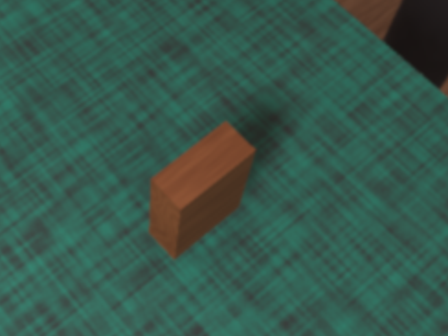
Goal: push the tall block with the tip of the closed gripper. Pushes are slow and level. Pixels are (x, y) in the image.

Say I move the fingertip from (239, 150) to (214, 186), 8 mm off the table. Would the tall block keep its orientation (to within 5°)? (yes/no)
yes

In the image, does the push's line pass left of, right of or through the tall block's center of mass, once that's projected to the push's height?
Through it

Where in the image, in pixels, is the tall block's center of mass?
(198, 194)
